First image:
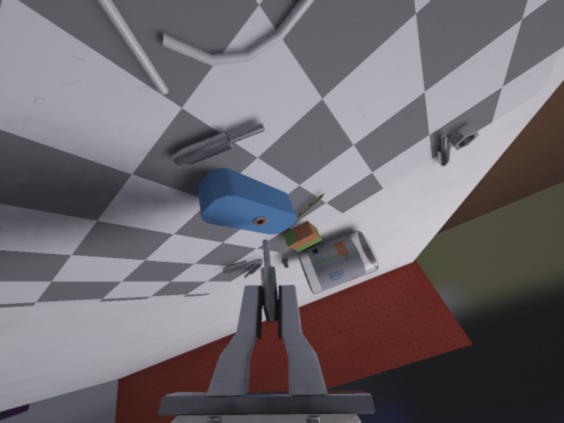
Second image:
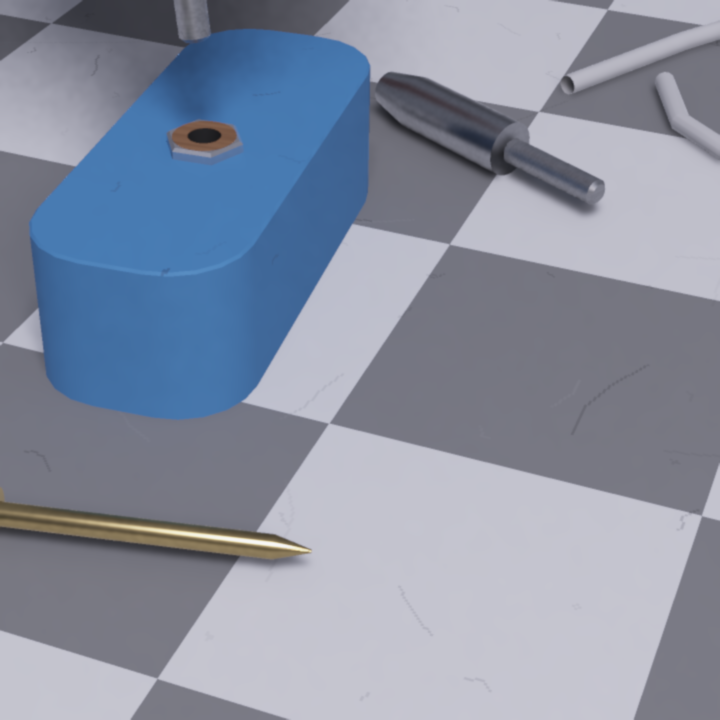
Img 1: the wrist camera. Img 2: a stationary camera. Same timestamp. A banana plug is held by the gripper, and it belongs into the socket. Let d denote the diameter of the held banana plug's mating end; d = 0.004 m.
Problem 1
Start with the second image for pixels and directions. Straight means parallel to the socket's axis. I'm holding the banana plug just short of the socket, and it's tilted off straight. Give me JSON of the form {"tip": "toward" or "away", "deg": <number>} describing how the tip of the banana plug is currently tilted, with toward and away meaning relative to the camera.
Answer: {"tip": "toward", "deg": 9}
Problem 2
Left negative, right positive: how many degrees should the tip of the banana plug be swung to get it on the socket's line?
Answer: -5°
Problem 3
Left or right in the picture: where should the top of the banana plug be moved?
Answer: Right
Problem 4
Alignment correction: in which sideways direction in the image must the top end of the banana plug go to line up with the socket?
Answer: Right
